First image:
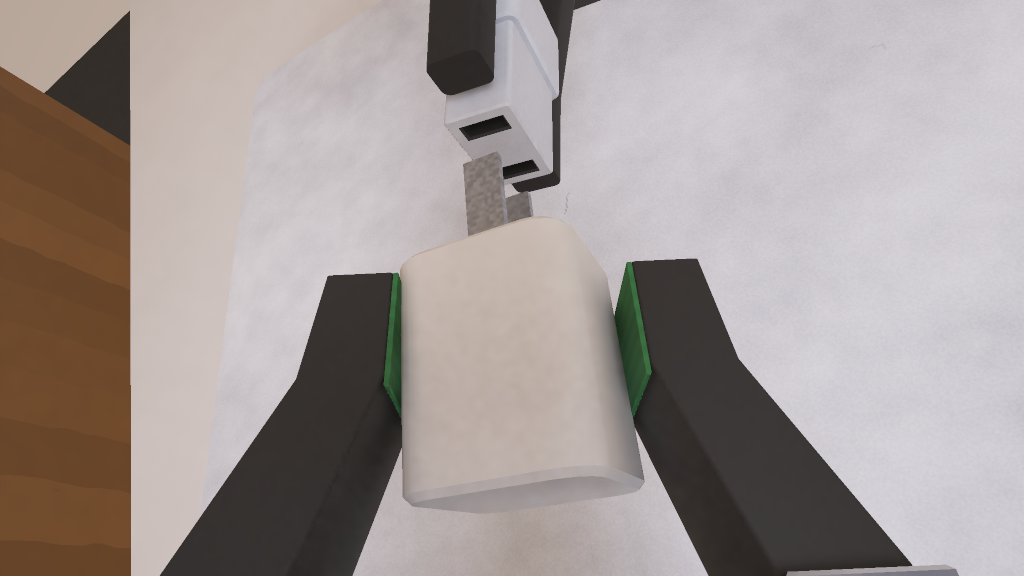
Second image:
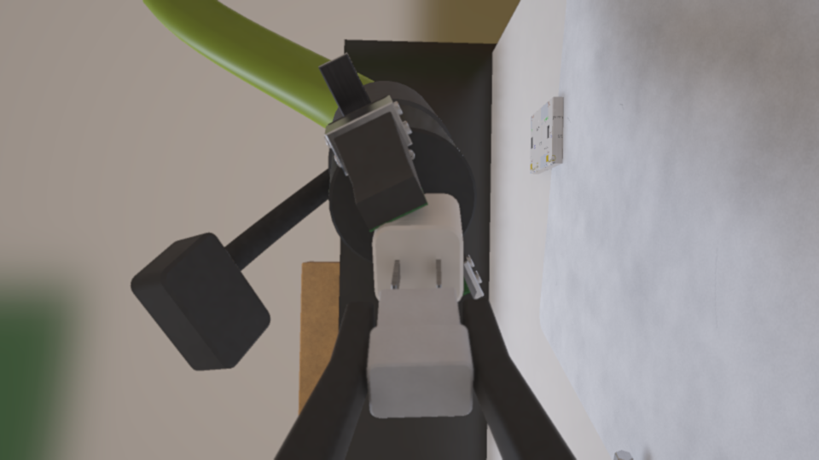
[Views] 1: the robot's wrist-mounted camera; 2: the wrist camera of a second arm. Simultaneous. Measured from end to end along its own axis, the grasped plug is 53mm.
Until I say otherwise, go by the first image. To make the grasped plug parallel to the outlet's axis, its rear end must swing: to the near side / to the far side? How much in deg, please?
far side, 1°

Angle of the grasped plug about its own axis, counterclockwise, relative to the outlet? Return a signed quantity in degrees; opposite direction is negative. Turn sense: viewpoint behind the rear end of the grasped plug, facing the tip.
0

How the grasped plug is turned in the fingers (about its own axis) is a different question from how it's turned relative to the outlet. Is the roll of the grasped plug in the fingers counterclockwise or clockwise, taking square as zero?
counterclockwise

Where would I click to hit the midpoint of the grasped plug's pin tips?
(498, 178)

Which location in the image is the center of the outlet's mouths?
(501, 150)

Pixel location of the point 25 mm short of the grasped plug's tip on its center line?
(511, 309)

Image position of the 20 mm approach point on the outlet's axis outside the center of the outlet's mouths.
(498, 247)

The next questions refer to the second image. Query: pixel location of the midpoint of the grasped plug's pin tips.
(416, 294)

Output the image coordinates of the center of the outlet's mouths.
(418, 307)

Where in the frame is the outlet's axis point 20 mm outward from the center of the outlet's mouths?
(417, 271)

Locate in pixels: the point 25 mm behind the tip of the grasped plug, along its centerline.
(418, 260)

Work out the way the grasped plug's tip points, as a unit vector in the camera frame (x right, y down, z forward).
[-0.04, 0.35, -0.94]

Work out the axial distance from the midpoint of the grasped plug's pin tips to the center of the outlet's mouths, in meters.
0.0064 m

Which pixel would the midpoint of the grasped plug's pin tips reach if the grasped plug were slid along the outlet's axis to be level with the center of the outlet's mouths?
(416, 306)

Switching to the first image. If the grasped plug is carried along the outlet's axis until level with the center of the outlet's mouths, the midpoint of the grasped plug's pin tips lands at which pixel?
(499, 149)
